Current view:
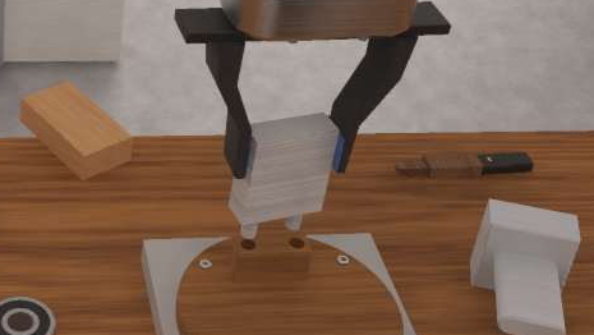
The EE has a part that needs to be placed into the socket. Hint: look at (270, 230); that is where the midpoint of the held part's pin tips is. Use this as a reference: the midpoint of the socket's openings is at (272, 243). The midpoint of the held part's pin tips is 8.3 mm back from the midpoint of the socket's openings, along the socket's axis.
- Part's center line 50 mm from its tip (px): (285, 155)
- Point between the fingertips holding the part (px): (283, 162)
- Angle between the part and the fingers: 0.0°
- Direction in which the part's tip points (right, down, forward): [-0.07, 0.85, 0.52]
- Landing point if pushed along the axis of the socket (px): (268, 242)
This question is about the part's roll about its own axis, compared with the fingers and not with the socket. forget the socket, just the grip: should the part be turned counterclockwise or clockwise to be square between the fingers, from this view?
clockwise
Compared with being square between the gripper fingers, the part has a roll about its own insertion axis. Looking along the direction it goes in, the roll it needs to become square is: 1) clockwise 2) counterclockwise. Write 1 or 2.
1
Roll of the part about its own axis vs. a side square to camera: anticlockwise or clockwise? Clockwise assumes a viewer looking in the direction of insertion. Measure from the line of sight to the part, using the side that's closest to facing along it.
Anticlockwise
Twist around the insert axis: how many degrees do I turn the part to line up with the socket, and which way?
13.7°, clockwise
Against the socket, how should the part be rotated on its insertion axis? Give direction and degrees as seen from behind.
Clockwise 13.7°
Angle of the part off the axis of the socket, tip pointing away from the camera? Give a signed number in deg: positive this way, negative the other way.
-1.2
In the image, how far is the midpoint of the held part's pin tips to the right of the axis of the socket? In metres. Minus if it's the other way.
-0.0024
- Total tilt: 1.5°
